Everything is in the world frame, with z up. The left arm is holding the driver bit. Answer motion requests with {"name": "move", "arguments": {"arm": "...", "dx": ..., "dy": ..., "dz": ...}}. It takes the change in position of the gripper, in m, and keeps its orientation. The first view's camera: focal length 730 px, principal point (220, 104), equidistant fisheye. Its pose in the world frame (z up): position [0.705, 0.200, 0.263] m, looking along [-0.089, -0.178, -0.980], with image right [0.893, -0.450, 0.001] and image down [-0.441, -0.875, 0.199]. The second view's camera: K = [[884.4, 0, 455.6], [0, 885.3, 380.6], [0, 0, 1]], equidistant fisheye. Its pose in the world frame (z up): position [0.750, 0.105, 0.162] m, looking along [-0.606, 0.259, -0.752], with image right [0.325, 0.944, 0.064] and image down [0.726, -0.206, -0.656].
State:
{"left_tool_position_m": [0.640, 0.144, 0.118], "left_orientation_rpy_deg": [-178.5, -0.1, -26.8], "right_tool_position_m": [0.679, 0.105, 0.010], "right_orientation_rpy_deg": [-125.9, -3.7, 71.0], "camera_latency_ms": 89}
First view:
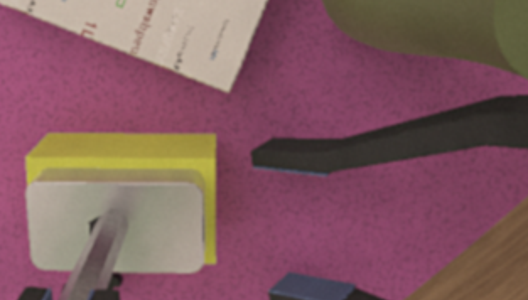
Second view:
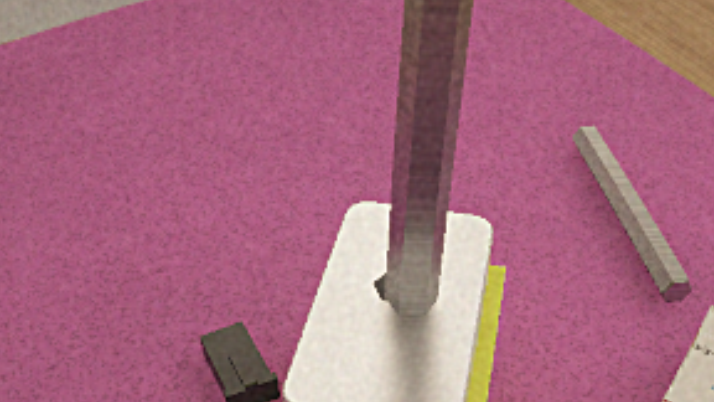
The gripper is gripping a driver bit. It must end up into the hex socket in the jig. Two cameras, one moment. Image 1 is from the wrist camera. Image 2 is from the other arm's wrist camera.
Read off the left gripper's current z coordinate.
0.118
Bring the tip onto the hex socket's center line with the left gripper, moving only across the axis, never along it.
{"name": "move", "arguments": {"arm": "left", "dx": -0.005, "dy": -0.001, "dz": 0.000}}
